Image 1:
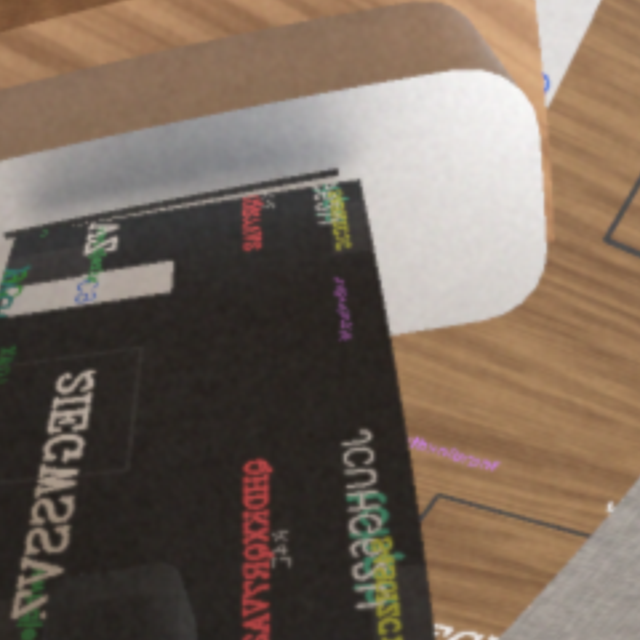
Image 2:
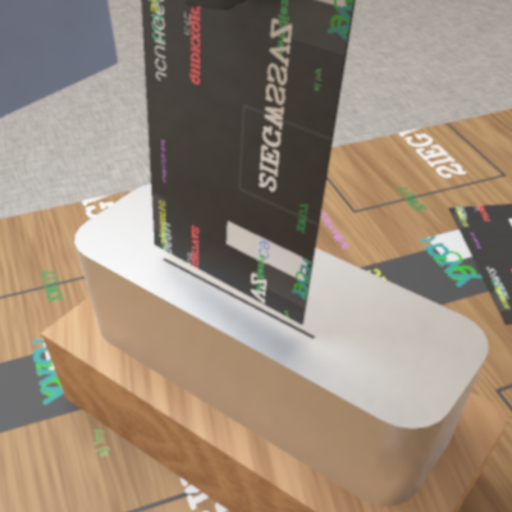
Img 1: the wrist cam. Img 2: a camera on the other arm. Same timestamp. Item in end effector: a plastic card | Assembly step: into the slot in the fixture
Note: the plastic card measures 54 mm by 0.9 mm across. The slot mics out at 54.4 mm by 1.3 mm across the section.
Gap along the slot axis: 3.5 mm
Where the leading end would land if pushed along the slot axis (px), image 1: (184, 198)
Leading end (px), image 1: (182, 208)
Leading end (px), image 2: (224, 282)
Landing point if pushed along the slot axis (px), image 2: (224, 291)
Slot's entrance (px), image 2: (234, 295)
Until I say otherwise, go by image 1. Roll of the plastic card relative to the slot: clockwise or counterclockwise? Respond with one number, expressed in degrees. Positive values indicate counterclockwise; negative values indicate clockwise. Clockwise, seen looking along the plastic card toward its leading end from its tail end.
-2
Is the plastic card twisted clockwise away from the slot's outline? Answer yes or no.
Yes
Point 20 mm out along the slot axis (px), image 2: (232, 238)
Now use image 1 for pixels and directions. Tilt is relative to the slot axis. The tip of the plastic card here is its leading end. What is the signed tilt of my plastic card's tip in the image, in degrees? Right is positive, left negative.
-3°
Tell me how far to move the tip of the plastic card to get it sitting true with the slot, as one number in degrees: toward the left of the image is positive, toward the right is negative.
-3°
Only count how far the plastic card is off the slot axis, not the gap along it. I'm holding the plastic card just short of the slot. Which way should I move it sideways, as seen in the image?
Left.
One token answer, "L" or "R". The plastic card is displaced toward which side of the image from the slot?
R
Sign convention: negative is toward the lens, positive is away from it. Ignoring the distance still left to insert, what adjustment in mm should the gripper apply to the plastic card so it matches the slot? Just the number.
1.6
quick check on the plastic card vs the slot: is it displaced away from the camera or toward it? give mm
toward the camera, 1.6 mm
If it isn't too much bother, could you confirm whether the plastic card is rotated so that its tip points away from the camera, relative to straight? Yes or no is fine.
No
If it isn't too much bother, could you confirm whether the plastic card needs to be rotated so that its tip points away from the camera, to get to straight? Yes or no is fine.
Yes
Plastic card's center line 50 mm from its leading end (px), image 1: (162, 467)
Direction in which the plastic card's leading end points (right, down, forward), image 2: [-0.07, 0.70, 0.71]
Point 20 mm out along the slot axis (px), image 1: (151, 271)
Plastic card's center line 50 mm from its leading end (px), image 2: (231, 100)
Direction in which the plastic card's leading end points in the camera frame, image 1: [0.08, -0.66, 0.75]
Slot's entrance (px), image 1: (164, 204)
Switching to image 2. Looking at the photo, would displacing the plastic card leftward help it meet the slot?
No
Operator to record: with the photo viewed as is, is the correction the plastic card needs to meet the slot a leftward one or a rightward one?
Rightward
